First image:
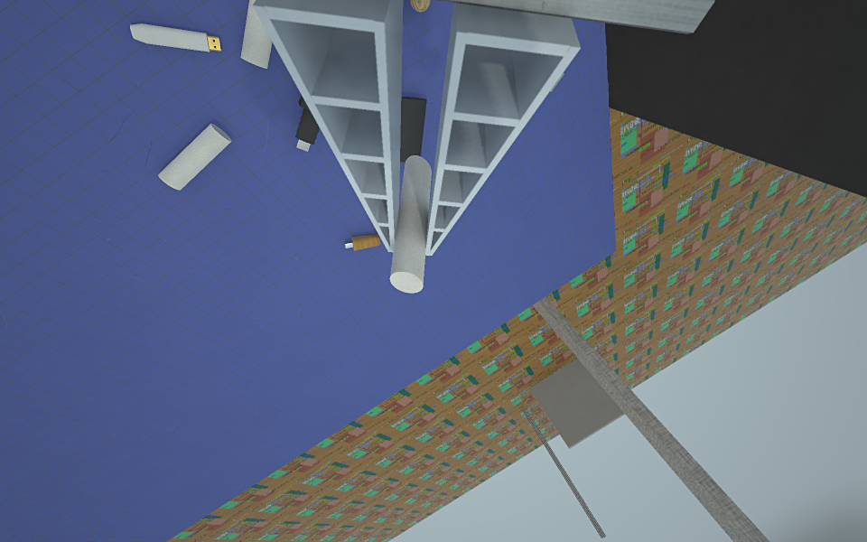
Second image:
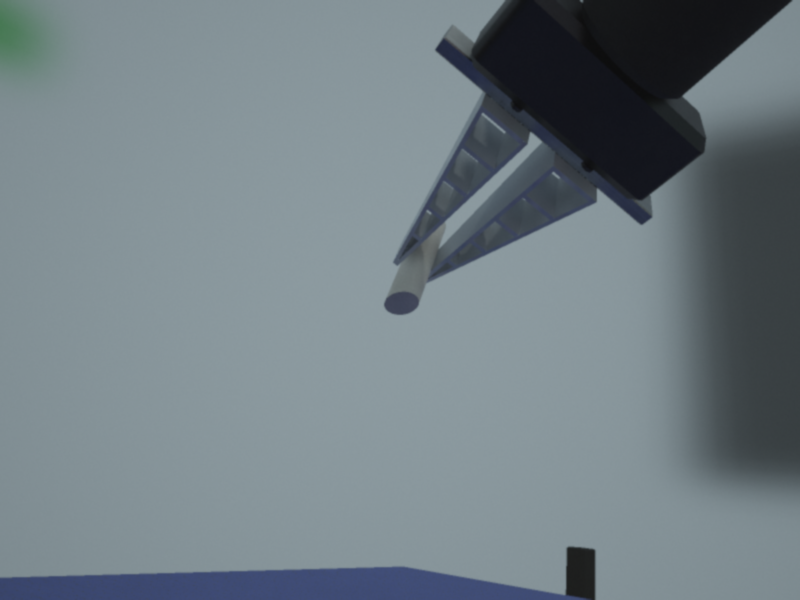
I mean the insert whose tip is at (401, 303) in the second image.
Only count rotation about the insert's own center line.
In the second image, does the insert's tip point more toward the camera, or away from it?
toward
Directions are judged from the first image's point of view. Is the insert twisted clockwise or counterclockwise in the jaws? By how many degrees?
counterclockwise, 18.1 degrees
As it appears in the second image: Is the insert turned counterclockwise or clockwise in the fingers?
clockwise
